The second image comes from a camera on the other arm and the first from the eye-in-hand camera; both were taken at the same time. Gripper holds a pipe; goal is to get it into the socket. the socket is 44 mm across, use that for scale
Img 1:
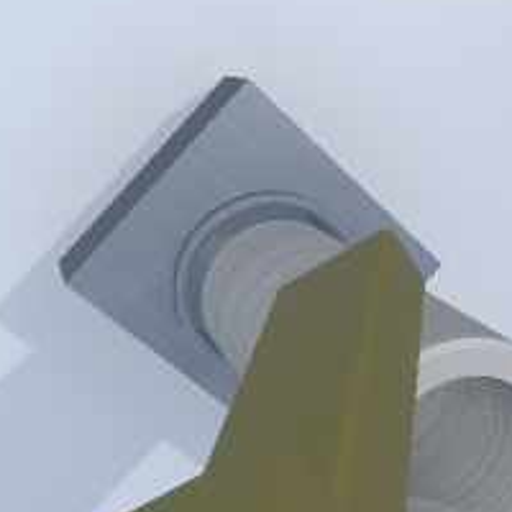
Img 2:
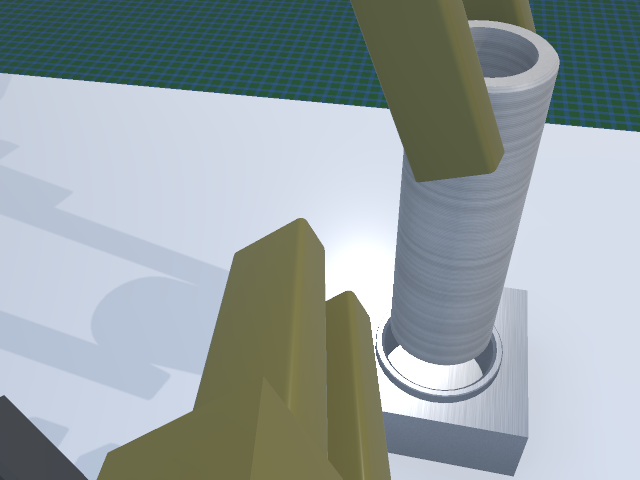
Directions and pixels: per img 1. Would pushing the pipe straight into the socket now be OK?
Yes. It's lined up and straight, so guide it straight in.
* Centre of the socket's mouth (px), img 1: (275, 290)
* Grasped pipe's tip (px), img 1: (280, 297)
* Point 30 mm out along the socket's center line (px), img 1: (305, 317)
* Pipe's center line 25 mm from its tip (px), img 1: (306, 321)
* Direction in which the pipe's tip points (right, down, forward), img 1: [-0.39, -0.25, 0.88]
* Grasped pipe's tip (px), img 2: (440, 323)
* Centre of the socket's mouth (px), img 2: (438, 342)
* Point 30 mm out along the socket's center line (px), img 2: (446, 293)
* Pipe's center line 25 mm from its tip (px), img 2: (447, 281)
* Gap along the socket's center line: 10.3 mm
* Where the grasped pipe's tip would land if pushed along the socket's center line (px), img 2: (437, 339)
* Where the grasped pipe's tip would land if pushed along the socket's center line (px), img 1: (271, 289)
